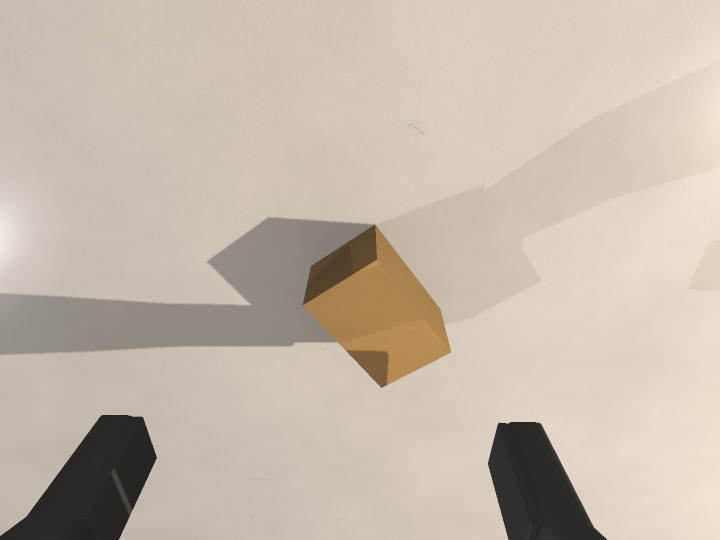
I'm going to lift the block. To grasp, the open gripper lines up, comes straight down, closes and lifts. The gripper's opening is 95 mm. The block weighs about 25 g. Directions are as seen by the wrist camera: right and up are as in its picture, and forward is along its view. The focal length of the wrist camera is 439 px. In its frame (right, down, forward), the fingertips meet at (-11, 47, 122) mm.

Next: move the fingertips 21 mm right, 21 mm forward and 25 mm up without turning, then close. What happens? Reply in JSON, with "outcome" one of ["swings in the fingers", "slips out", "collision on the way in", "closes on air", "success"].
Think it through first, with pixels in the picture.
Open fingertips: (246, 337) and (538, 342)
Their height above the table: 21 mm
Way in: clear.
The fingers overlap it by 3 mm from their tips.
Width at the pads: 39 mm
Once gripped, the pads press on it about 5° from head-on.
Weight: about 25 g
Center of mass: (378, 307), 7 mm horizontally from the middle of where it's gripped
The pads can hold that.
Answer: {"outcome": "success"}

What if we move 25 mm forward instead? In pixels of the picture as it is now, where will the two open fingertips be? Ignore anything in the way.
(187, 409) and (469, 414)

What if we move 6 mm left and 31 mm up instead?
(128, 325) and (469, 331)
